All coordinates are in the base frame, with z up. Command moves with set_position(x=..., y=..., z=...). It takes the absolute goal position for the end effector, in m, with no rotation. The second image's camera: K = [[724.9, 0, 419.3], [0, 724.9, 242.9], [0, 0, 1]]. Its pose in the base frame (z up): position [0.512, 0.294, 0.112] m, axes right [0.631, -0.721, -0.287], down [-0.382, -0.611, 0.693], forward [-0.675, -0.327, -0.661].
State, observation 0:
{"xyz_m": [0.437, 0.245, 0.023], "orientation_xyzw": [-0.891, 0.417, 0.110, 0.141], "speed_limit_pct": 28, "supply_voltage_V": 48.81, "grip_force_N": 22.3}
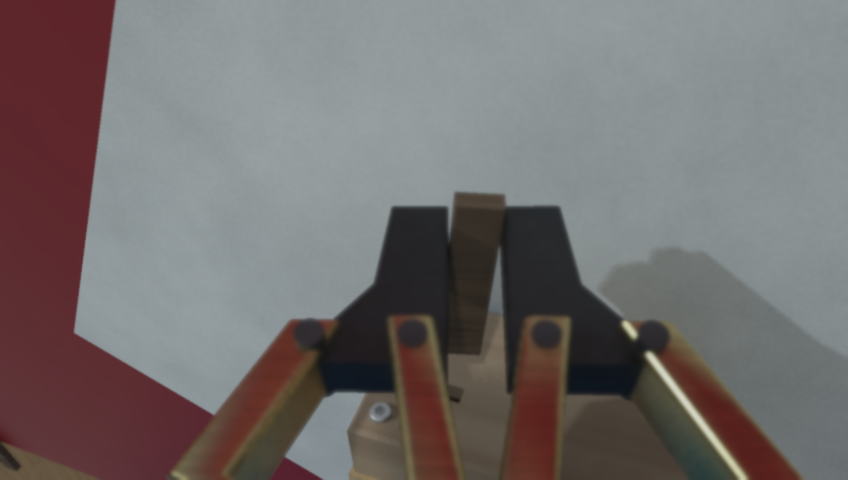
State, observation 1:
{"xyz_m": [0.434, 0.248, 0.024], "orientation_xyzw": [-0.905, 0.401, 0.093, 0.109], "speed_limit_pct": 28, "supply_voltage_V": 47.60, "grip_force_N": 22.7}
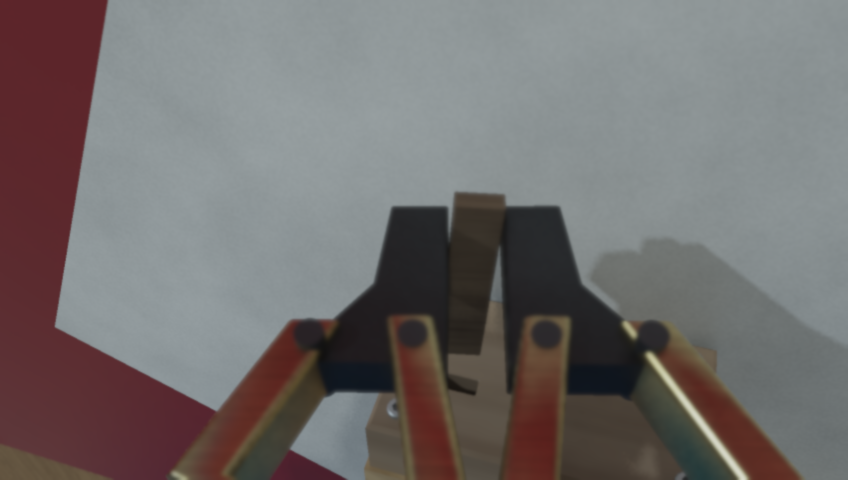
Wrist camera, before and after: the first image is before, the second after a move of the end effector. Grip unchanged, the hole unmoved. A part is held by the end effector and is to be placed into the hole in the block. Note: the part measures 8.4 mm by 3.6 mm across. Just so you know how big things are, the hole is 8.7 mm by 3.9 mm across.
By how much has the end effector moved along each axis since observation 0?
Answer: [-0.003, 0.003, 0.001]
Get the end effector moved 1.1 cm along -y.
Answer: set_position(x=0.434, y=0.237, z=0.024)
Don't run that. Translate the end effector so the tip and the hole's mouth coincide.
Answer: set_position(x=0.424, y=0.239, z=0.024)
